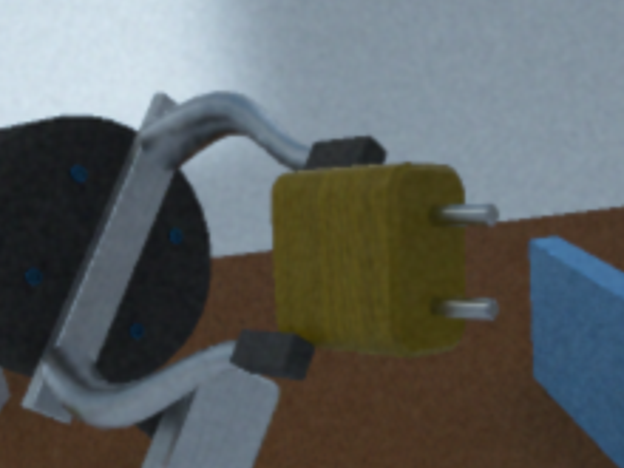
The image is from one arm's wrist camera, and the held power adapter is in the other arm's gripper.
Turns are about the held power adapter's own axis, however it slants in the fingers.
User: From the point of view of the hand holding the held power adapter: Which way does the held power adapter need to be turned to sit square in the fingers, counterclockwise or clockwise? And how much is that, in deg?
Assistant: Counterclockwise, 30.6°
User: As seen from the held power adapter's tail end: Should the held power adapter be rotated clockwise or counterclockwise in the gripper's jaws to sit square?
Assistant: Counterclockwise
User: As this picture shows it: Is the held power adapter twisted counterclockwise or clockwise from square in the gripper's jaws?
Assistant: Counterclockwise
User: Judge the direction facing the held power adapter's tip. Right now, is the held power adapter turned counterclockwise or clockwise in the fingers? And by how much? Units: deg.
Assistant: Counterclockwise, 30.6°
